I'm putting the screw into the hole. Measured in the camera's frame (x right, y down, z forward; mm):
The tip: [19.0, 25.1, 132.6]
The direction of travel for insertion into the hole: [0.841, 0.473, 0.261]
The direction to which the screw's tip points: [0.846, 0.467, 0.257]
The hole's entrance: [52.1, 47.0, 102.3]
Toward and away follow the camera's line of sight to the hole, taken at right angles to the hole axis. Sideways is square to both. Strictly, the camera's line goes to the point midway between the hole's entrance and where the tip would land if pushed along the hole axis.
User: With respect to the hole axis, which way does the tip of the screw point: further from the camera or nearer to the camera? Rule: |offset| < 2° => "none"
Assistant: none
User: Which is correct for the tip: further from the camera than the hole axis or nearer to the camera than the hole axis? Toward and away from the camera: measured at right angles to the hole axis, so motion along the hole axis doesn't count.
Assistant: Further
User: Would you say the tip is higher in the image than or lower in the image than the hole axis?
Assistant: Higher
